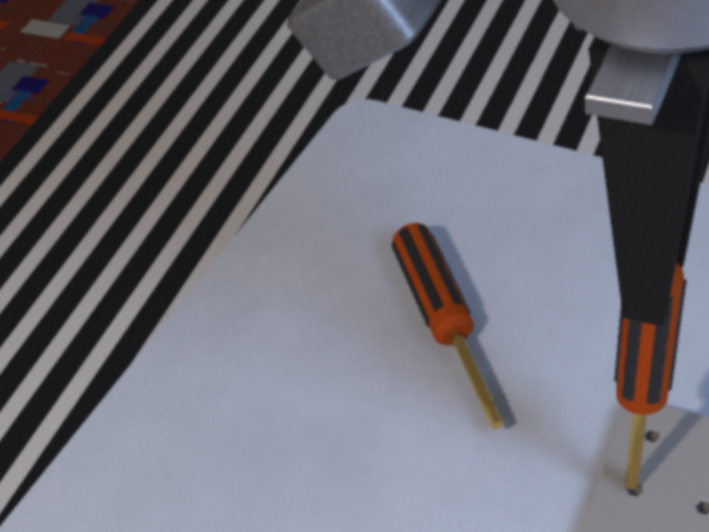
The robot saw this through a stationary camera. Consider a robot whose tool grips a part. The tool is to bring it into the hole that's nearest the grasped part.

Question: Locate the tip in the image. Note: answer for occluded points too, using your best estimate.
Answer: (631, 484)
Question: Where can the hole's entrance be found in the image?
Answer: (634, 488)
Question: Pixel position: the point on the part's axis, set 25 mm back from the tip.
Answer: (635, 445)
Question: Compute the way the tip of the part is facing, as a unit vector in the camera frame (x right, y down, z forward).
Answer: [0.04, 0.72, 0.69]
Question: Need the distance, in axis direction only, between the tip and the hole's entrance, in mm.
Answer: 3 mm
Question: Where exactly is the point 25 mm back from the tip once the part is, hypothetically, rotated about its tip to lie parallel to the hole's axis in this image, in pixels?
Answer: (631, 447)
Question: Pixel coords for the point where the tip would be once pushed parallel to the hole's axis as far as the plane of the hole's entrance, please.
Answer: (631, 488)
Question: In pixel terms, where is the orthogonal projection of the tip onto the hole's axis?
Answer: (634, 485)
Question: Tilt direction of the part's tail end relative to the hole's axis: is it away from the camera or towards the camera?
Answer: Away
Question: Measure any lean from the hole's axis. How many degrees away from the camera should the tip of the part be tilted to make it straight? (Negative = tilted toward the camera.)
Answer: 1.9°
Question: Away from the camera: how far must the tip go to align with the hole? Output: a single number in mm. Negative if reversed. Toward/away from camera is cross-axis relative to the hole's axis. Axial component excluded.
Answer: 0
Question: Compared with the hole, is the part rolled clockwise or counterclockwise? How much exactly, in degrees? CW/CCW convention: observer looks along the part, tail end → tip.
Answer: Hard to tell from this view: probably between 8.0° clockwise and 21.0° counterclockwise. I'd look again from closer, or from another side.
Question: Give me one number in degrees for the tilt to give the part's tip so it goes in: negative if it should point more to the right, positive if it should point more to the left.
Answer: -3.7°
